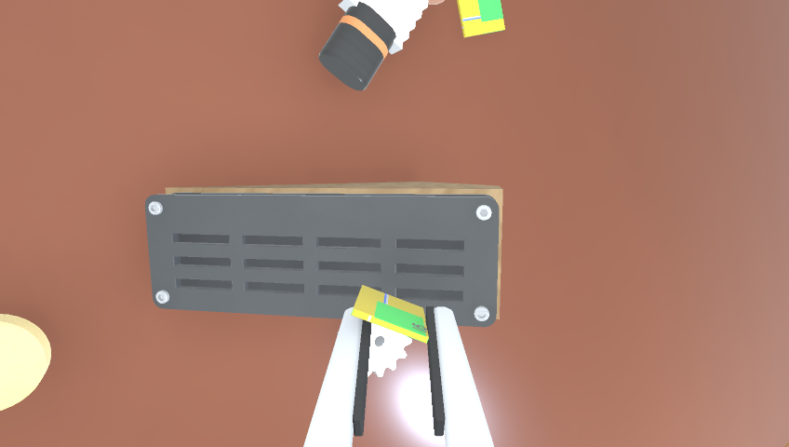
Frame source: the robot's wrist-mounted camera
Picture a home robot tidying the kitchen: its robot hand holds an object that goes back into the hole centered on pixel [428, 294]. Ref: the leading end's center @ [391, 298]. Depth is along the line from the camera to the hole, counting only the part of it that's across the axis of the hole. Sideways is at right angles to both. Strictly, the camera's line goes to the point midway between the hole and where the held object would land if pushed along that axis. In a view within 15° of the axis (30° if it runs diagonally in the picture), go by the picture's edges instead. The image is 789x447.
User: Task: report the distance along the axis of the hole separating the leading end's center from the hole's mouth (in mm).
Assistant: 8 mm
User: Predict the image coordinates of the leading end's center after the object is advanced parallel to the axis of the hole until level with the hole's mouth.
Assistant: [395, 292]
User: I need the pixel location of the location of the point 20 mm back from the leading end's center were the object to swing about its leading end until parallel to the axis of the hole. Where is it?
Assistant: [380, 317]
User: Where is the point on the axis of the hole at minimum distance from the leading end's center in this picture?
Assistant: [426, 301]
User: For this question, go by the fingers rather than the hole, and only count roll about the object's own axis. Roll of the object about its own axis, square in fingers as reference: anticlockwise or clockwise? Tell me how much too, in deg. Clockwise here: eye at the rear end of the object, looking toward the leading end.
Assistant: Clockwise, 21 degrees
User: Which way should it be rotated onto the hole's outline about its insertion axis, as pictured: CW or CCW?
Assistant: CCW
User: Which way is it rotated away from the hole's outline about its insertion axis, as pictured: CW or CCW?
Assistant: CW
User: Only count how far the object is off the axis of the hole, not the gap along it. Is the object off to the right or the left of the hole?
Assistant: It's off to the left.
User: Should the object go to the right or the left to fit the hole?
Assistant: It should go to the right.
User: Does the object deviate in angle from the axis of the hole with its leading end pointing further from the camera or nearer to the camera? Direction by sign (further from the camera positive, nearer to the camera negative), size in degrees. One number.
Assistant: 7
